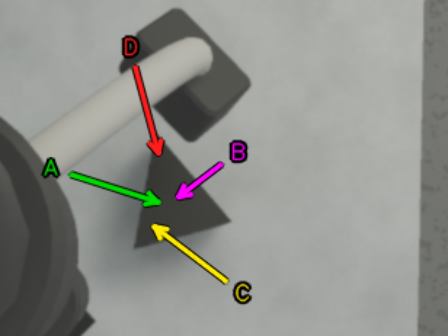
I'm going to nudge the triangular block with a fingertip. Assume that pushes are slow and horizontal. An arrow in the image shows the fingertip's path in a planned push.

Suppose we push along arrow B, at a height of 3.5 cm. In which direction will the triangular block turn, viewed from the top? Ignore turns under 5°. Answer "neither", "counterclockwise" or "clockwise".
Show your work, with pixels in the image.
The push goes from (221, 164) to (178, 197).
In the image, it goes mostly left.
The center of mass is at (171, 203).
The push's line passes through the center of mass.
Pushing left, through the center of mass, slides it with almost no turn.
Answer: neither
